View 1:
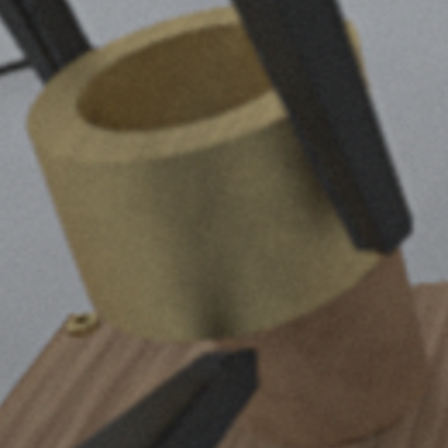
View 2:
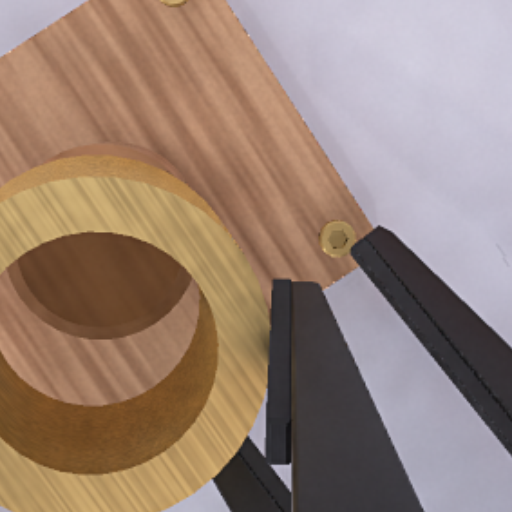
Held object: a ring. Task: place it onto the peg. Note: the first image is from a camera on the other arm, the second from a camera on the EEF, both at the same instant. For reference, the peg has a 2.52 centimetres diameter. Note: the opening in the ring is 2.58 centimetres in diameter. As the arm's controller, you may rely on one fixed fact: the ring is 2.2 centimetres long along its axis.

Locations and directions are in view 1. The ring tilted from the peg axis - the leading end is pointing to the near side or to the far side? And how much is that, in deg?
6.8° to the far side

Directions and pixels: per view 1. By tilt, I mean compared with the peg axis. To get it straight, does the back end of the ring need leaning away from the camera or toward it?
Away from the camera

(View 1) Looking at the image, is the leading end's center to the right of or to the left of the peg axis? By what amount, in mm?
6.1 mm left

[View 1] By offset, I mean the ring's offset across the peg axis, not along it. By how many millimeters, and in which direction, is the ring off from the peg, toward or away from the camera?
3.7 mm toward the camera

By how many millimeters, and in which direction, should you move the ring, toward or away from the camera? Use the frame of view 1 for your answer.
3.7 mm away from the camera

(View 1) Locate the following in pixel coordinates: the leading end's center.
(239, 243)

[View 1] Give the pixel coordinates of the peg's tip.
(292, 240)

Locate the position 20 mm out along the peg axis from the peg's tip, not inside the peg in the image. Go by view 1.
(251, 84)

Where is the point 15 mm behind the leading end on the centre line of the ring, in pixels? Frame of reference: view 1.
(206, 129)

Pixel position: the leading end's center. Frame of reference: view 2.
(95, 304)

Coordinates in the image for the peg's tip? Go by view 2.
(99, 243)

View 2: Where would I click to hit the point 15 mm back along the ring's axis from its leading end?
(95, 336)

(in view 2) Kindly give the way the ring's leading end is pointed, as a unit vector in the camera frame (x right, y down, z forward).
[-0.14, -0.10, 0.98]

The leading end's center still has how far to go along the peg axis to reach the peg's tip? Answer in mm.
3.1 mm

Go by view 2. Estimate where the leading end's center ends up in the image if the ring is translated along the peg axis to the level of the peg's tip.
(98, 300)

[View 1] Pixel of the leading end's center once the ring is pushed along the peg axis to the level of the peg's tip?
(246, 267)
